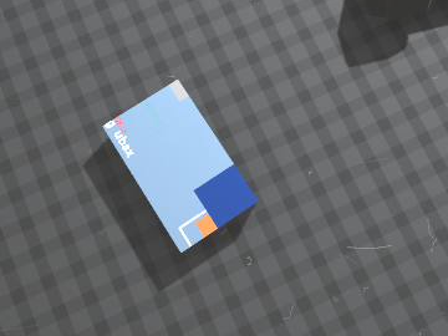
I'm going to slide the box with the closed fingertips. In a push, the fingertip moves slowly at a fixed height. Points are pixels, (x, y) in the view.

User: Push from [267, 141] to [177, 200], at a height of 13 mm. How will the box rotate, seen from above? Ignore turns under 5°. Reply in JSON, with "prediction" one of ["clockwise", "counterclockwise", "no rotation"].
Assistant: {"prediction": "clockwise"}

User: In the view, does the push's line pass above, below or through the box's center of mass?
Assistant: Below it

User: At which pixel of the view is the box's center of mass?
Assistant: [181, 165]

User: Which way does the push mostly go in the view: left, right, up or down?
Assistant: left
